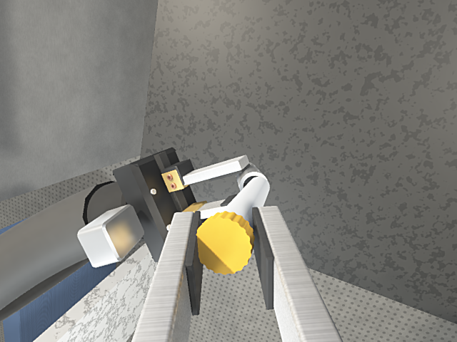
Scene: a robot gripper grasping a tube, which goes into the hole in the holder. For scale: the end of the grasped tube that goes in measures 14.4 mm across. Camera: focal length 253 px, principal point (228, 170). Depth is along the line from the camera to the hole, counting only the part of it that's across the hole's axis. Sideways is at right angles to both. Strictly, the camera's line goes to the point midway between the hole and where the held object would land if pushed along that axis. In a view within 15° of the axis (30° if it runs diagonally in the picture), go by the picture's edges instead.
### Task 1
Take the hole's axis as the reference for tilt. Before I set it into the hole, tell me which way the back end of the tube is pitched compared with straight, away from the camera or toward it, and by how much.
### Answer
Toward the camera by 10°
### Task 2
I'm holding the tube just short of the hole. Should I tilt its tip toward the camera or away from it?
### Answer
Toward the camera.
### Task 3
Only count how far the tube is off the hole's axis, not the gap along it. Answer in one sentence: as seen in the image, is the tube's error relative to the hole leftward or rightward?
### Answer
Its error is rightward.
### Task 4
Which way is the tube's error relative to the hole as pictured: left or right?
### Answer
Right
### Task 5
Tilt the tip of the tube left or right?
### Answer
Left
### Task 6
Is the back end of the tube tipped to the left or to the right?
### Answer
left
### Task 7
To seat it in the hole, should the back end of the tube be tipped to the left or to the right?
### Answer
right
